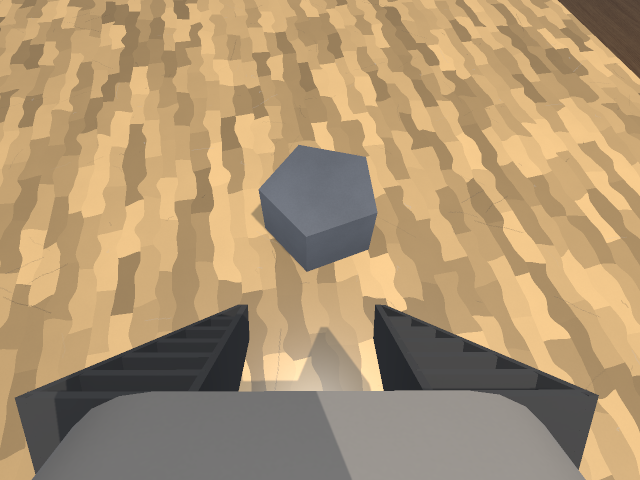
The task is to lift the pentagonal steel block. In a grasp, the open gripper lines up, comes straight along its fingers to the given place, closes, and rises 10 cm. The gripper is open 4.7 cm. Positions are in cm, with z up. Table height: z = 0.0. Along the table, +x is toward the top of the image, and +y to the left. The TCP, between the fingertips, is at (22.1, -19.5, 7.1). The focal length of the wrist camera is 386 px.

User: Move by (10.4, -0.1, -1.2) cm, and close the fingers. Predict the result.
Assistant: The fingers miss it, and close on air.

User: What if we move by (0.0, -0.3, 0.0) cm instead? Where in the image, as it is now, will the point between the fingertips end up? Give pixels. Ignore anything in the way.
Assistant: (320, 321)

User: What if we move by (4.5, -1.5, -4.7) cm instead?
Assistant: (339, 273)

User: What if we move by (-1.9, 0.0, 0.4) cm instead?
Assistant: (311, 371)

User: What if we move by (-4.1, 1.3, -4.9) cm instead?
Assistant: (280, 454)

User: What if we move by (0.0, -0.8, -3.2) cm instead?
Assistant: (328, 348)

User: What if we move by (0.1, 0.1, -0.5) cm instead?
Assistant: (308, 322)
